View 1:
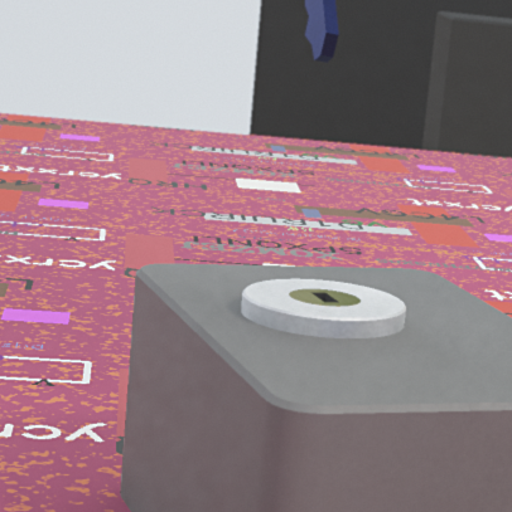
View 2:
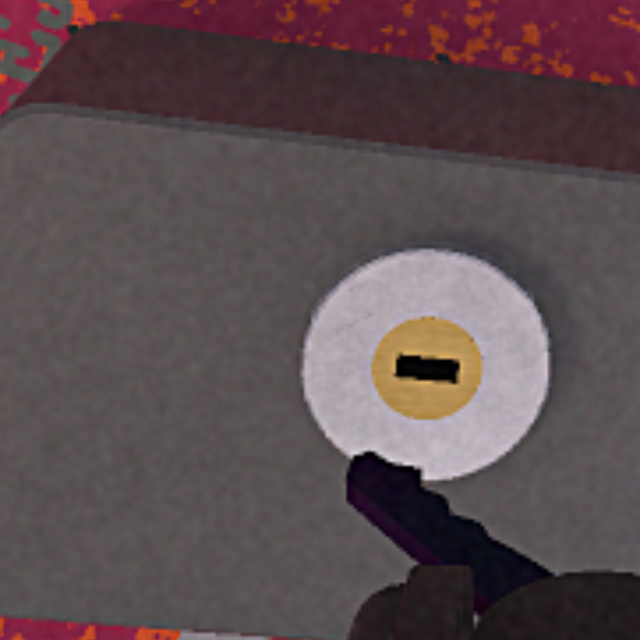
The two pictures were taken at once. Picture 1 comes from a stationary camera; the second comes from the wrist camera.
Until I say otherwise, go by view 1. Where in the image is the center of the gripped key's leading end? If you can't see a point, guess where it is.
(323, 58)

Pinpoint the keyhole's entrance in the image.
(325, 297)

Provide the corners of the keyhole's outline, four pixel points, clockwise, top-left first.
(310, 292), (325, 292), (339, 302), (324, 302)

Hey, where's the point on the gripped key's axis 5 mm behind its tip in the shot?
(321, 31)

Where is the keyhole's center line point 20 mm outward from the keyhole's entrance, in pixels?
(335, 186)

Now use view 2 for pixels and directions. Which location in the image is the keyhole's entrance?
(427, 368)

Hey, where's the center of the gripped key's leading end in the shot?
(361, 464)

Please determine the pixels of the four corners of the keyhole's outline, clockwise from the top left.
(397, 353), (460, 360), (457, 383), (394, 377)

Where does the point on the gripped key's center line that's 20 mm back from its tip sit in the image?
(479, 562)

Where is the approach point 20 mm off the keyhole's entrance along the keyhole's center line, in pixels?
(425, 440)

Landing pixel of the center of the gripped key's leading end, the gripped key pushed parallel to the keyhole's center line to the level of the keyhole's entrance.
(377, 307)

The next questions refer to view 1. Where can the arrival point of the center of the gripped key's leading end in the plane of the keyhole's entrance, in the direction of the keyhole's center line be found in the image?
(300, 306)

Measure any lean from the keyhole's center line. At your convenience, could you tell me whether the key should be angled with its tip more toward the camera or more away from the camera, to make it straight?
Away

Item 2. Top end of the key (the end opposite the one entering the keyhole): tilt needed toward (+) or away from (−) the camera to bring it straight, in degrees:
31.5°

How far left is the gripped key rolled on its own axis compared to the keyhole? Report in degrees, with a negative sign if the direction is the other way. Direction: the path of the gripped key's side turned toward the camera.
-9.4

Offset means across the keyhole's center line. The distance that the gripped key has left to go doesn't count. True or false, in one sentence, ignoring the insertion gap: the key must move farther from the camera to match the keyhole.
True, it must move farther from the camera.

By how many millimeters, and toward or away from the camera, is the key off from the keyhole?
8.5 mm toward the camera.
